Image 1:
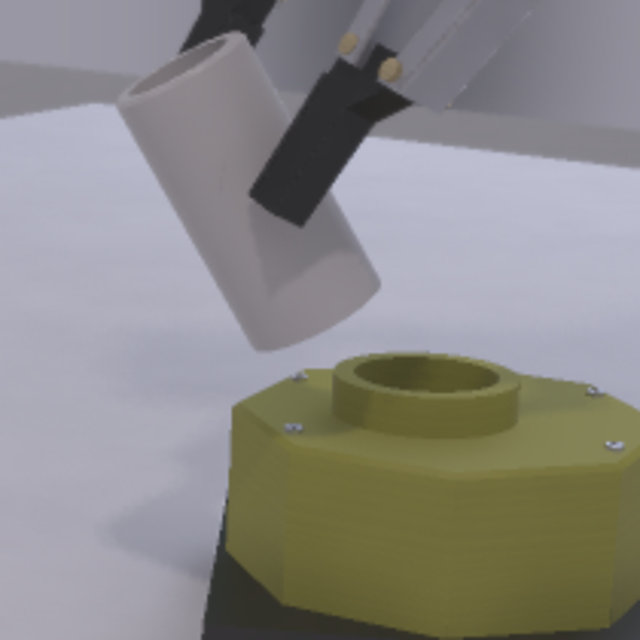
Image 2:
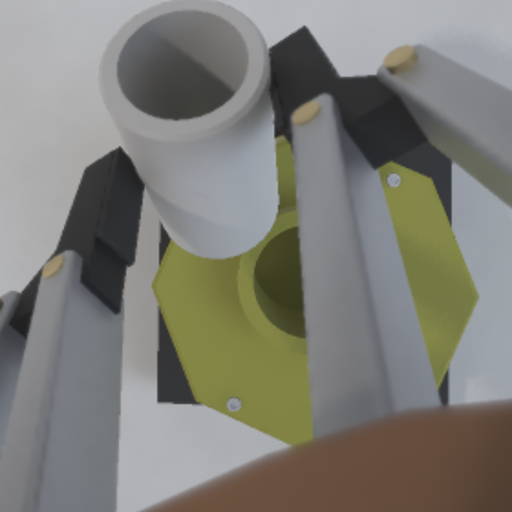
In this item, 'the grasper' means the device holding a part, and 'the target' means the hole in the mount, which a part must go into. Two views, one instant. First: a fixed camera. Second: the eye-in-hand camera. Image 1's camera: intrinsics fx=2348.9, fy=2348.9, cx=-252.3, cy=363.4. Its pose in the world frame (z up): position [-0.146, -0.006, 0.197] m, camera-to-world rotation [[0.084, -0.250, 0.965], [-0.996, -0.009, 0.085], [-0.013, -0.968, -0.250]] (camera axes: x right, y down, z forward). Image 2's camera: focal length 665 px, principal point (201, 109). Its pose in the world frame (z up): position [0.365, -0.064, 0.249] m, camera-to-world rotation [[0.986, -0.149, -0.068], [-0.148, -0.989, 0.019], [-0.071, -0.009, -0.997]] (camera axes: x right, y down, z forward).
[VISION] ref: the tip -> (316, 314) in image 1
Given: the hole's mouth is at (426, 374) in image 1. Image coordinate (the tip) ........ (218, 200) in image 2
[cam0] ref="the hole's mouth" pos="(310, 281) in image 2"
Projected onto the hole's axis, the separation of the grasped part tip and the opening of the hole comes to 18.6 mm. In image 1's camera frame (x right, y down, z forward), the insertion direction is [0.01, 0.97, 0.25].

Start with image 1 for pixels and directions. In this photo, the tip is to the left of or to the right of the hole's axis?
Left
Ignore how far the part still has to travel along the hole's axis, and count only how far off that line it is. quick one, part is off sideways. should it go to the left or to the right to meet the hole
to the right
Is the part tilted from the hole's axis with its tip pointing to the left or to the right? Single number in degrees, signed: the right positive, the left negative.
+30
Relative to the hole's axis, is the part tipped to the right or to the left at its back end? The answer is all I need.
Left
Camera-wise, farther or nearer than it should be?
Nearer
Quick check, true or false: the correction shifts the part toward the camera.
False
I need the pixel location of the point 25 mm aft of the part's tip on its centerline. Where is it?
(260, 215)
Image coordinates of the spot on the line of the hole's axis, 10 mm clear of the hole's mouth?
(428, 330)
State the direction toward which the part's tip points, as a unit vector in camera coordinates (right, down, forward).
[0.51, 0.84, 0.16]
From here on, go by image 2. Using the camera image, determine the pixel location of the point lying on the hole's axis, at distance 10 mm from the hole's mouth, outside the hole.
(313, 291)
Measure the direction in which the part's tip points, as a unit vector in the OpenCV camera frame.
[0.12, 0.51, 0.85]
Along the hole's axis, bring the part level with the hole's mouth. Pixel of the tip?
(221, 192)
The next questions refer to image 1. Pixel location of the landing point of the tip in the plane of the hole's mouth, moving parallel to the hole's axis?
(312, 397)
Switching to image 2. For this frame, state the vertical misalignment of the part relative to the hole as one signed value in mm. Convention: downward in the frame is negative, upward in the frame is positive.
+25 mm
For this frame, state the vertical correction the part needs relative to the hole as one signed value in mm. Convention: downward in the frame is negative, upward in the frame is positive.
-25 mm
